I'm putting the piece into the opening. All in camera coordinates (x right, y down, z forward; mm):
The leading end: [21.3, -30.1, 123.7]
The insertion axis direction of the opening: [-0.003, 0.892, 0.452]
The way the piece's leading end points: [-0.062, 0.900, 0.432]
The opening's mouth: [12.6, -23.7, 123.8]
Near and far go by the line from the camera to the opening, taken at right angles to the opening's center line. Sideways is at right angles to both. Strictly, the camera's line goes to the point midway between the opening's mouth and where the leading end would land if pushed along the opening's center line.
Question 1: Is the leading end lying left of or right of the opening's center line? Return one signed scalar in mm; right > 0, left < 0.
8
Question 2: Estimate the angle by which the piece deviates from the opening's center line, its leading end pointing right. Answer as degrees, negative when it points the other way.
-3
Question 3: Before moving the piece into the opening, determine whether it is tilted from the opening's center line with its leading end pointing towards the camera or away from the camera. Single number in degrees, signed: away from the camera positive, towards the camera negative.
-2
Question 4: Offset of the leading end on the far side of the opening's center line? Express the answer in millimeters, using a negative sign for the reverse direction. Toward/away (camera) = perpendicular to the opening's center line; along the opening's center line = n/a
4
